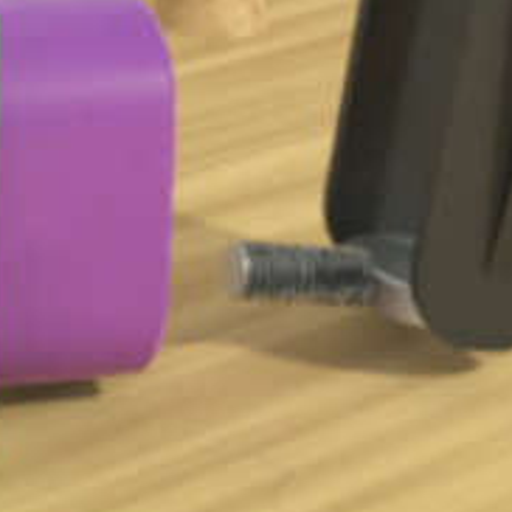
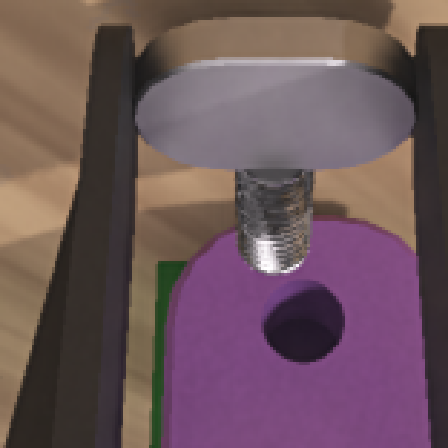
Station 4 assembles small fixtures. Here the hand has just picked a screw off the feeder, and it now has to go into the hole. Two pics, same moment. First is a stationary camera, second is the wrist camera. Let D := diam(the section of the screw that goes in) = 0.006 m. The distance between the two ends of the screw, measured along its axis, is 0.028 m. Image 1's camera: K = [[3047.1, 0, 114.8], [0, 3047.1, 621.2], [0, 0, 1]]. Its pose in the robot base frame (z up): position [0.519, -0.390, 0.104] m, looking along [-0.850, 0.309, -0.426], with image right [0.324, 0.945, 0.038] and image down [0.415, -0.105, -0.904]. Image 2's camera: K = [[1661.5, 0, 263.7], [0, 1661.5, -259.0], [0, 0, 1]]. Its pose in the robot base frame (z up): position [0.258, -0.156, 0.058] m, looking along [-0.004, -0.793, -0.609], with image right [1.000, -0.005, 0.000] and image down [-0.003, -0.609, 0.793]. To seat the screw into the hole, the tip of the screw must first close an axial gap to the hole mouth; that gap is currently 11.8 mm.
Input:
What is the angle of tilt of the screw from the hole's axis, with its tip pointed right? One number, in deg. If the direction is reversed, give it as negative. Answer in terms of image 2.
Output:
0
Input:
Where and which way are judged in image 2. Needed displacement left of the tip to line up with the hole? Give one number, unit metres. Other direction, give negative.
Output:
-0.0025
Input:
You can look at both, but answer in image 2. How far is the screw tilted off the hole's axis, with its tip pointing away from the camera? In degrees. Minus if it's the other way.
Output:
-7
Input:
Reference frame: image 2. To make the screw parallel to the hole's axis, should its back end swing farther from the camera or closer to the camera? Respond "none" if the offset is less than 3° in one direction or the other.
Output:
closer
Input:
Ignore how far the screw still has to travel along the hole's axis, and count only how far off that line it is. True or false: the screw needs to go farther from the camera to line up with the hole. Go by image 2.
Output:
False
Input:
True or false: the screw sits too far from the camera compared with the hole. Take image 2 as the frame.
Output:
True
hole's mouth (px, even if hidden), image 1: (126, 263)
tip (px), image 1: (233, 270)
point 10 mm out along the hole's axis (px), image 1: (225, 256)
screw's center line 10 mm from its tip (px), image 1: (327, 275)
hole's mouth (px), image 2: (303, 320)
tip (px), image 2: (273, 241)
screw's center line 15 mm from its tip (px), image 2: (274, 140)
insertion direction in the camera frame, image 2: [0.01, 0.61, 0.79]
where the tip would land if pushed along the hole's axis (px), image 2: (273, 293)
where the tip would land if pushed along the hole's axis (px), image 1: (117, 278)
